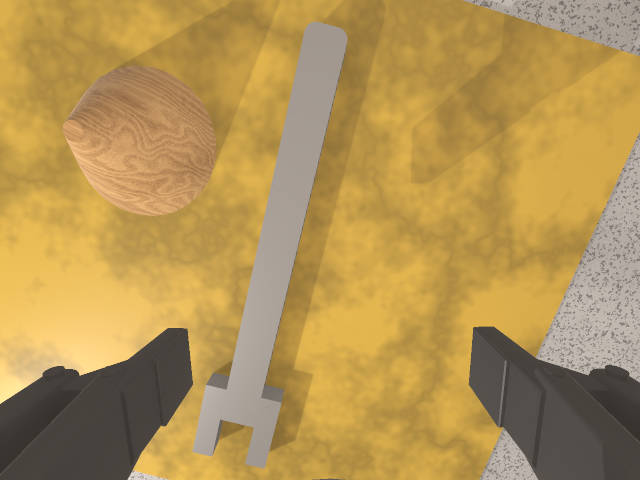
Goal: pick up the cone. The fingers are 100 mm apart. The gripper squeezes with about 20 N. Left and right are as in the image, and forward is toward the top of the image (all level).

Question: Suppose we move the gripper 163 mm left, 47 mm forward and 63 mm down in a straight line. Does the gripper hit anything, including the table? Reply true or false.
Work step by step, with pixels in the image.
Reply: Path of the gripper's tip: [329, 356] to [23, 208]
Height above the table: 59 mm to -4 mm
After 149 mm, a finger hits the cone at [157, 203].
Answer: true
